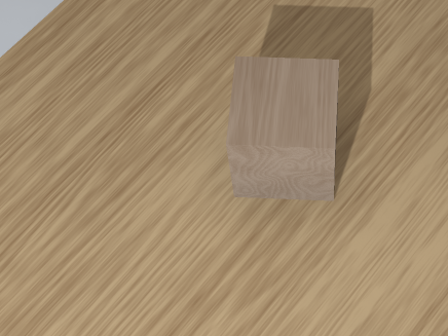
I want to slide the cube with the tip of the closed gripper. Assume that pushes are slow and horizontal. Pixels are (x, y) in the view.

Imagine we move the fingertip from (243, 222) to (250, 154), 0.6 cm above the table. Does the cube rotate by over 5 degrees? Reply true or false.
true
